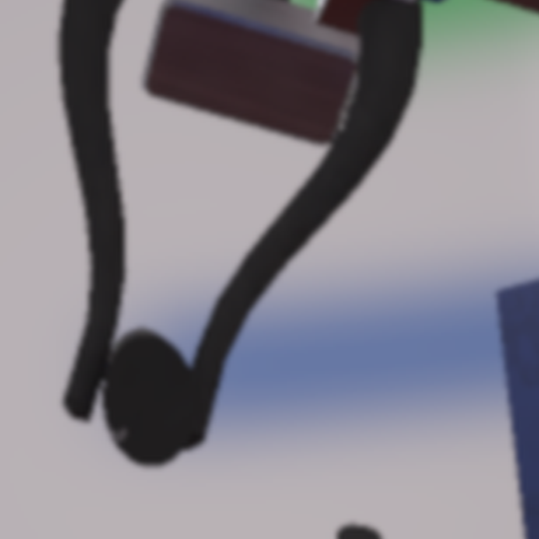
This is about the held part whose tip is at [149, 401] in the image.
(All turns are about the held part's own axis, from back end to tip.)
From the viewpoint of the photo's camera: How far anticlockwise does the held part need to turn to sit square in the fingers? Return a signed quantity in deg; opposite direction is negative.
-20
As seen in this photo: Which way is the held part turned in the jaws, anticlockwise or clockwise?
anticlockwise
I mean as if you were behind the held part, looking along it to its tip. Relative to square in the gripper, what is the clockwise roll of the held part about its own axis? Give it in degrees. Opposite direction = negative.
20
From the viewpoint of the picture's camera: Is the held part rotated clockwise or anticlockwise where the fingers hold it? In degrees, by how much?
20 degrees anticlockwise
